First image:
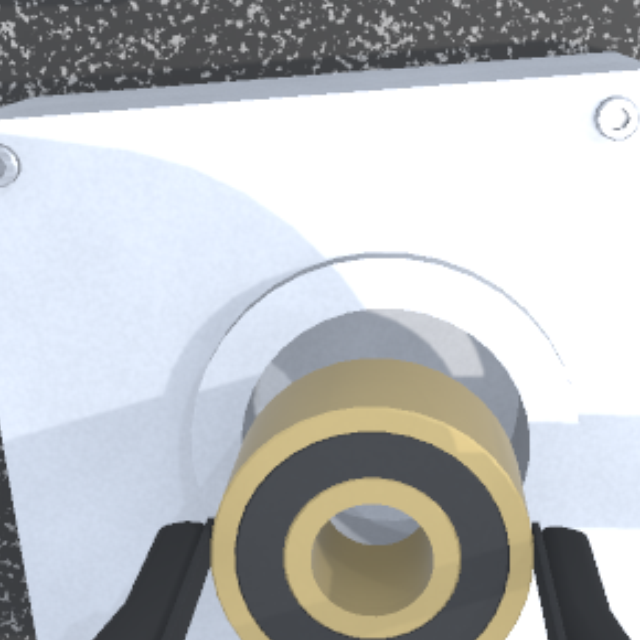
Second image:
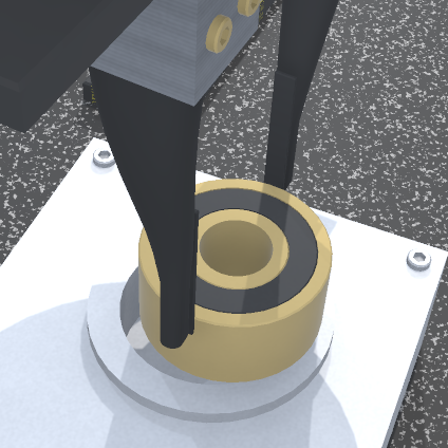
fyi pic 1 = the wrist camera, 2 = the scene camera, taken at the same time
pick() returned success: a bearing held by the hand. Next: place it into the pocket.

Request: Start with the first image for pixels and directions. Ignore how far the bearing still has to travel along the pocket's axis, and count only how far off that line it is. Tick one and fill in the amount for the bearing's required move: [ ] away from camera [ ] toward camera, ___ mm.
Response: Toward camera, 4.6 mm
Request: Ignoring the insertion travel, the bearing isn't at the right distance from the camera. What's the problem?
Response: It's too far from the camera.
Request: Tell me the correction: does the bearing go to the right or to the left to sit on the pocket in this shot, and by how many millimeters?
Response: To the right, 0.7 millimeters
